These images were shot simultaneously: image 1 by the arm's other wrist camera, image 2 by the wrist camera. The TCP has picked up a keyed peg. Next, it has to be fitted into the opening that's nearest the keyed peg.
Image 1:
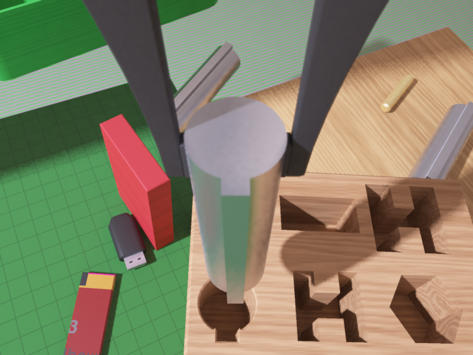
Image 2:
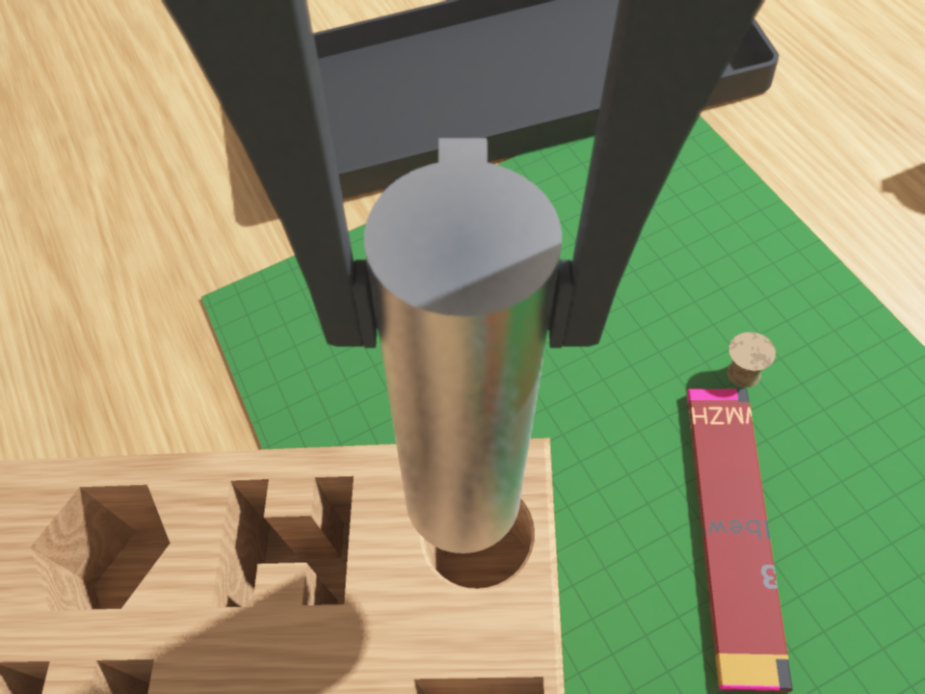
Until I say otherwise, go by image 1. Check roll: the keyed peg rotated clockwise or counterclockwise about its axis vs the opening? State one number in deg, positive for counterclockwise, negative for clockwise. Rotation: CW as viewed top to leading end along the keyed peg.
0
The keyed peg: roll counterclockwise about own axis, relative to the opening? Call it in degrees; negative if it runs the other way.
0
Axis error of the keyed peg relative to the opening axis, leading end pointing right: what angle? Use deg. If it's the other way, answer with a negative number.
5
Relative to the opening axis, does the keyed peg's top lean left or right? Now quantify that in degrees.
left, 5°
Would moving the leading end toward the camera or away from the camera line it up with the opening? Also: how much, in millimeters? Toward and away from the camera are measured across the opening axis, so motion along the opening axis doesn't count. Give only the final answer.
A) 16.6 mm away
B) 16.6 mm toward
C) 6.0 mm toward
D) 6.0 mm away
C
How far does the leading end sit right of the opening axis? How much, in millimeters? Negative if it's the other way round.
-2.0
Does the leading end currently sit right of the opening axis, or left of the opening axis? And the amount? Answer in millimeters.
left, 2.0 mm
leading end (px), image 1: [235, 264]
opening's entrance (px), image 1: [227, 302]
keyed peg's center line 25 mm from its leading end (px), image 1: [235, 243]
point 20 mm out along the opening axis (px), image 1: [231, 292]
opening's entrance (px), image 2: [477, 533]
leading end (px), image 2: [462, 497]
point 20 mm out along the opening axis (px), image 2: [471, 509]
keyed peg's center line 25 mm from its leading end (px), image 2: [462, 455]
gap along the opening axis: 45.3 mm
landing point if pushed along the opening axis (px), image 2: [478, 554]
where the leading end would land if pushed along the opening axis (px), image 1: [227, 291]
